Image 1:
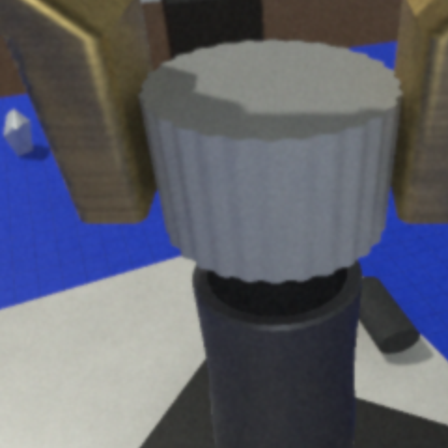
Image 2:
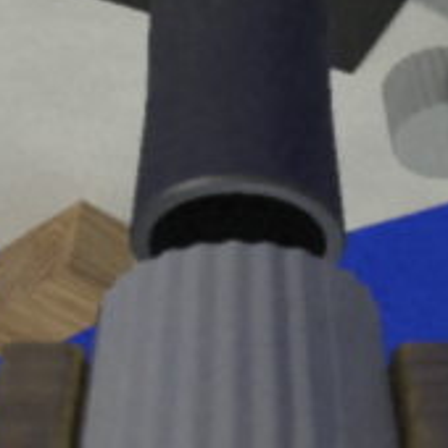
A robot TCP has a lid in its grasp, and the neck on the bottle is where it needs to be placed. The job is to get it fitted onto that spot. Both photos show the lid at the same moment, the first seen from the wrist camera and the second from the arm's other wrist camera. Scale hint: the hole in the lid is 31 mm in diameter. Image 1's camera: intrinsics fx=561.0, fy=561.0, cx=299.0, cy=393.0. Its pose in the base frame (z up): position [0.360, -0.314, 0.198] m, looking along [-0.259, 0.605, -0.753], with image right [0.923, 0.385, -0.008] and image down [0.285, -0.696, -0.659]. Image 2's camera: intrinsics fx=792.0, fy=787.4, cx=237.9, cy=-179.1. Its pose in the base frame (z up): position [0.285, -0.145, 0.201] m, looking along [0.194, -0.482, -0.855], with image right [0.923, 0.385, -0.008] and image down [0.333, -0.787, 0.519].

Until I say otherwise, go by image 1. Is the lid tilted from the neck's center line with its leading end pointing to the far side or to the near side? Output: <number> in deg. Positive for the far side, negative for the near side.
0
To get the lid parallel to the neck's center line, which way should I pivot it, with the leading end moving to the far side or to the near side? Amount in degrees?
0°
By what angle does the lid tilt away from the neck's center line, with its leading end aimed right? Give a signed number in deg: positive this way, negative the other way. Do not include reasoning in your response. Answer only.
0
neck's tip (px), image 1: [277, 270]
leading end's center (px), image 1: [275, 215]
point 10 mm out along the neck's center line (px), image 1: [274, 218]
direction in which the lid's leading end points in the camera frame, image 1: [0.00, 0.66, 0.75]
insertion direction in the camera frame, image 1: [0.01, 0.66, 0.75]
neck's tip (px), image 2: [237, 246]
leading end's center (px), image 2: [237, 323]
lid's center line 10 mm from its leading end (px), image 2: [237, 416]
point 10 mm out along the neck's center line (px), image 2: [236, 324]
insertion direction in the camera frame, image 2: [0.01, -0.52, 0.85]
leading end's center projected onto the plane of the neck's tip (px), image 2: [238, 243]
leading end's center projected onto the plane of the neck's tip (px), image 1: [278, 268]
